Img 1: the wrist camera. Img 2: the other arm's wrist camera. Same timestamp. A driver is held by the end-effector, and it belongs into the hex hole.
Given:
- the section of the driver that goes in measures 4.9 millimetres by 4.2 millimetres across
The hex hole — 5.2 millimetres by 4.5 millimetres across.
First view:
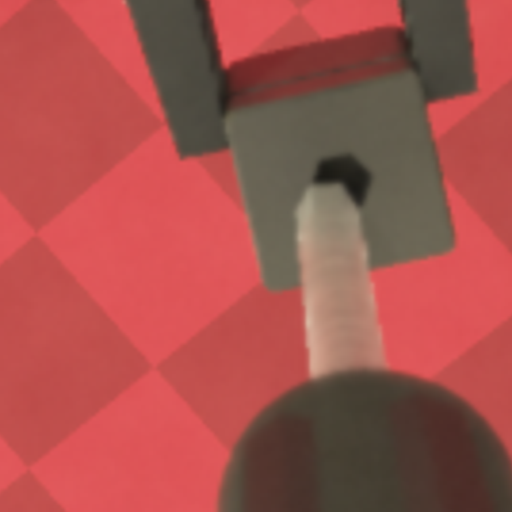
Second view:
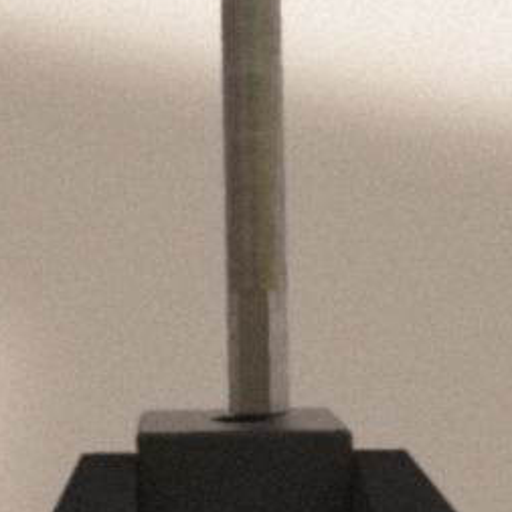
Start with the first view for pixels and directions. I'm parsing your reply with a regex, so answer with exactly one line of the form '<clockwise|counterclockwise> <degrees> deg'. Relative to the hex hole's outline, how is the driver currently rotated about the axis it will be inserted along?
clockwise 11 deg
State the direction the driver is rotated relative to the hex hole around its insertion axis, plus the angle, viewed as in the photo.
clockwise, 11°
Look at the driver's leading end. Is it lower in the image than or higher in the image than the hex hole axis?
lower
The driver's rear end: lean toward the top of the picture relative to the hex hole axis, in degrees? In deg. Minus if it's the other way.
0
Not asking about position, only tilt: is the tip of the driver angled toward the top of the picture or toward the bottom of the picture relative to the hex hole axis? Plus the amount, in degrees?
0°
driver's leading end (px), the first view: [326, 209]
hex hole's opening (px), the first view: [341, 183]
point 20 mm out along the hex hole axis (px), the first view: [350, 238]
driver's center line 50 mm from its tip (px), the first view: [349, 377]
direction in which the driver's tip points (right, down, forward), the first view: [0.03, -0.16, 0.99]
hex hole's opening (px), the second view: [240, 419]
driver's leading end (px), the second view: [259, 414]
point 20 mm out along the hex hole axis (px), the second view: [235, 166]
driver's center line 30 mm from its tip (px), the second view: [251, 40]
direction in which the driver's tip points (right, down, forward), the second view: [0.02, 1.00, -0.01]
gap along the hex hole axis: 0.2 mm
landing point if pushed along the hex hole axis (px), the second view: [259, 416]
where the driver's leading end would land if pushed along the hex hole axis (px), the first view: [326, 209]
